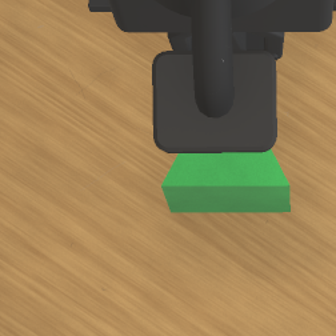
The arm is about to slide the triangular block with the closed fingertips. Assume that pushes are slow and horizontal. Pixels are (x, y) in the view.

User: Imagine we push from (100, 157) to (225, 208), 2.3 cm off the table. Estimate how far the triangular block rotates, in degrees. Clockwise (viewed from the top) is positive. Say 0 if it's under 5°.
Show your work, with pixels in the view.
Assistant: In the view, it goes mostly right.
The center of mass is at (228, 159).
The push's line passes below the center of mass.
Pushing right, below the center of mass, turns it counterclockwise.
Answer: -64
